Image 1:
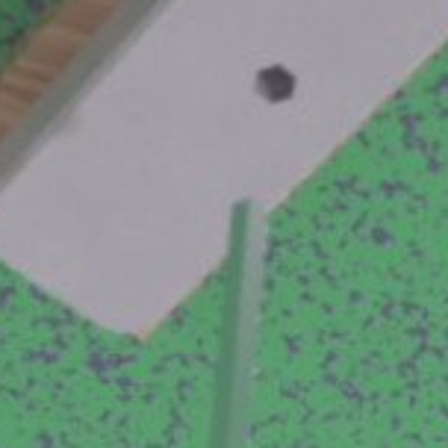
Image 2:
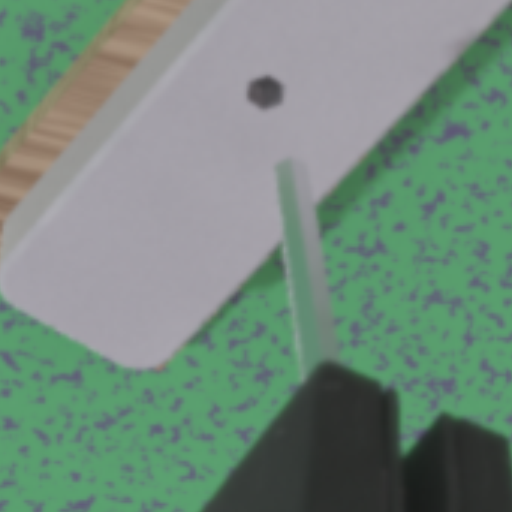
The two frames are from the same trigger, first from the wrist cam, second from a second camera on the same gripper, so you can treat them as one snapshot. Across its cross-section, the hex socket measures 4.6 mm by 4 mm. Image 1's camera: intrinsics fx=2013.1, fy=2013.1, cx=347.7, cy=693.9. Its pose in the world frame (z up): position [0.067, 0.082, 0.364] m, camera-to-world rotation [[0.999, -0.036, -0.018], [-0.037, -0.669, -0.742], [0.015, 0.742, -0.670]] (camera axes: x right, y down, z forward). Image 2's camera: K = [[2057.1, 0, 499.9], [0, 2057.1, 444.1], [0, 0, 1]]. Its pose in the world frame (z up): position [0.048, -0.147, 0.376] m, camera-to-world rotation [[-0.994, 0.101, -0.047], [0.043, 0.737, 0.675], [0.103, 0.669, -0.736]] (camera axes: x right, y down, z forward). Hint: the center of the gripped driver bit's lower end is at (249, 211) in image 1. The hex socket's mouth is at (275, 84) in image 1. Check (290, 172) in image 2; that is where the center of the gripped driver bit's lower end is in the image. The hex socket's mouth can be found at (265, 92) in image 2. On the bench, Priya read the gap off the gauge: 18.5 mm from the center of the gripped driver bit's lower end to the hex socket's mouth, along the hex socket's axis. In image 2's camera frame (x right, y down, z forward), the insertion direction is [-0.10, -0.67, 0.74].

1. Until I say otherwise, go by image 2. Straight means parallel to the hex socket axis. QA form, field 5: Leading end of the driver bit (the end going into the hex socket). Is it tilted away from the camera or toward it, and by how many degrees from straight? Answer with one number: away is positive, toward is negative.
9°

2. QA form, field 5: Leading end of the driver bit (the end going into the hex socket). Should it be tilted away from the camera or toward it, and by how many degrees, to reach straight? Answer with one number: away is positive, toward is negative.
-9°

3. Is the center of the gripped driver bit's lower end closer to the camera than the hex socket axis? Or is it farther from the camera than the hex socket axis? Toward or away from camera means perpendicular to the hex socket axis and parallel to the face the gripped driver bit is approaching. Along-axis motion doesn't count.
Closer

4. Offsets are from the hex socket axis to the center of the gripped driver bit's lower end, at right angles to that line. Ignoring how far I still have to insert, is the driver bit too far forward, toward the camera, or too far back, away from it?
It's too far forward.

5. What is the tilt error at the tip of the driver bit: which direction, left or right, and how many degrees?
Left, 3°

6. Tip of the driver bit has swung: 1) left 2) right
1
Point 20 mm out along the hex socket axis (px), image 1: (273, 200)
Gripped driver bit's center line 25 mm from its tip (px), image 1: (231, 411)
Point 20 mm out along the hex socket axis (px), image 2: (269, 200)
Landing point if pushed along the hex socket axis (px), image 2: (285, 74)
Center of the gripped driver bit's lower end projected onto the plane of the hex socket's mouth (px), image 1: (252, 104)

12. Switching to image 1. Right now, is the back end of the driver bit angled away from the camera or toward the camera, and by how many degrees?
Away from the camera, 9 degrees

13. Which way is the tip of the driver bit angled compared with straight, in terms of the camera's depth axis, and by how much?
Toward the camera, 9°
